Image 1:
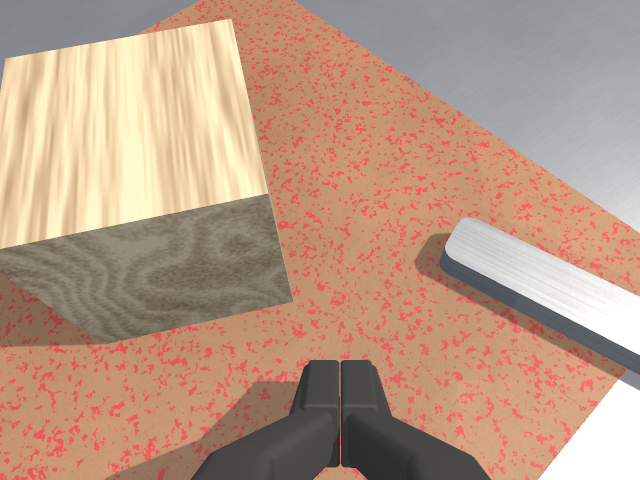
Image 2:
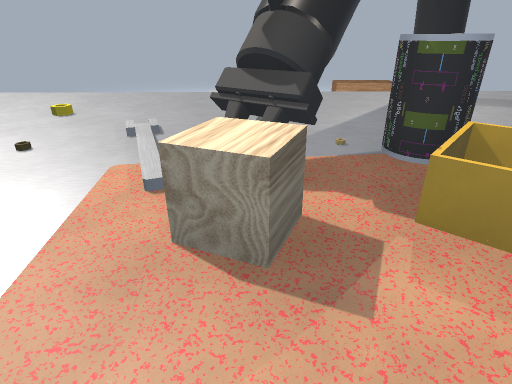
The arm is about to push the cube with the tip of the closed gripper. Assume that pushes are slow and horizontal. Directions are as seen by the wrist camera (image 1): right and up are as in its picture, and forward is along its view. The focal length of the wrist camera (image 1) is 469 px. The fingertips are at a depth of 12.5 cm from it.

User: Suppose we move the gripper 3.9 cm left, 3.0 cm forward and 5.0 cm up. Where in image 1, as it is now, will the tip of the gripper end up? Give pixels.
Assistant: (219, 207)

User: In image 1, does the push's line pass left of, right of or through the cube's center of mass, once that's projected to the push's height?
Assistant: Right of it

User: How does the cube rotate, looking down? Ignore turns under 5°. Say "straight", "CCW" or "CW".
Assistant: CCW

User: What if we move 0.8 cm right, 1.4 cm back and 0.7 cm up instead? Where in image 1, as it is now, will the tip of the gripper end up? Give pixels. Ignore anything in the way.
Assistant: (374, 375)

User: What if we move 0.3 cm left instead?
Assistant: (328, 387)
